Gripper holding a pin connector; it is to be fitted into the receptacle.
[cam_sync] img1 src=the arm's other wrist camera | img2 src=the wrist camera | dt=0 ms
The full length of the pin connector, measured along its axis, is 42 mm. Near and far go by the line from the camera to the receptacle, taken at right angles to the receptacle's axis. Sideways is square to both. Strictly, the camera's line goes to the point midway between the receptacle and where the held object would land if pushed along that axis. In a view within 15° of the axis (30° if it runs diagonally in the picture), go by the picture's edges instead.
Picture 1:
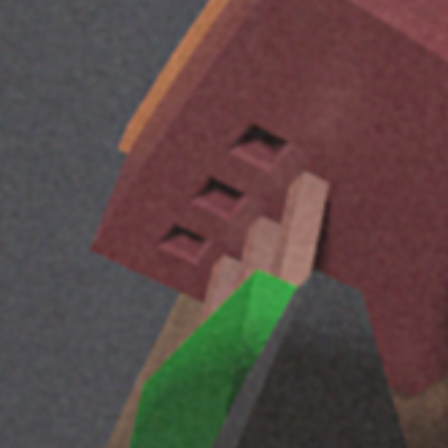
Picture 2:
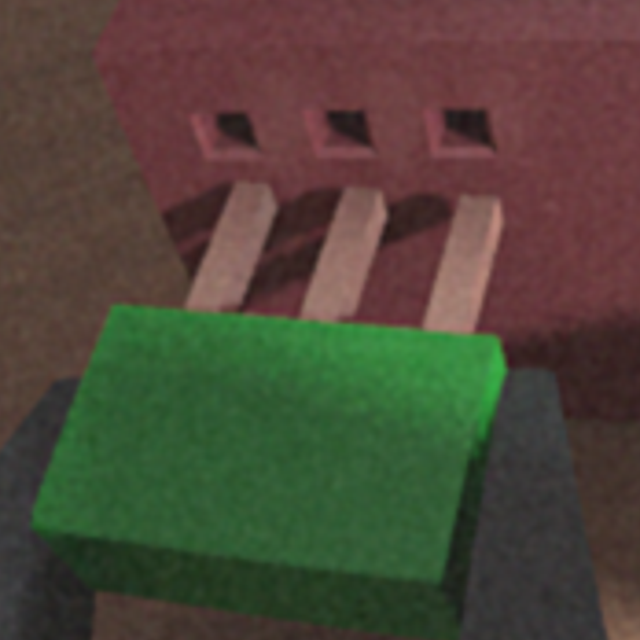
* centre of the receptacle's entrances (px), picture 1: (219, 198)
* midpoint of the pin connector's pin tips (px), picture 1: (266, 227)
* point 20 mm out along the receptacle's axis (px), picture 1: (184, 319)
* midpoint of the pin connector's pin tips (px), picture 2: (366, 201)
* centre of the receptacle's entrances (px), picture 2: (340, 134)
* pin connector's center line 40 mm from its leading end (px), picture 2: (250, 569)
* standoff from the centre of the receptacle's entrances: 2.3 mm
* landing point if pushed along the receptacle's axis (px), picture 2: (370, 184)
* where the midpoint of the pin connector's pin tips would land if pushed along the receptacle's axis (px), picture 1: (269, 214)
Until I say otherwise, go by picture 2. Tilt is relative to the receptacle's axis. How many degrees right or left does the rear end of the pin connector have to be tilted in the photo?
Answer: 3° right.
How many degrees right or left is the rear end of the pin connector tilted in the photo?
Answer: 3° left.
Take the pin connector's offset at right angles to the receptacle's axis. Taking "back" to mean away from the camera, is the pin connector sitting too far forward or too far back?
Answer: too far back
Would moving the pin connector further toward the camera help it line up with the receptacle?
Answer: Yes
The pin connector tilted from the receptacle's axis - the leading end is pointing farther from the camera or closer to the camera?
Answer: closer
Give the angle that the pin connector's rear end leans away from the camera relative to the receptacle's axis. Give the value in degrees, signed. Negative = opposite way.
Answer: 4
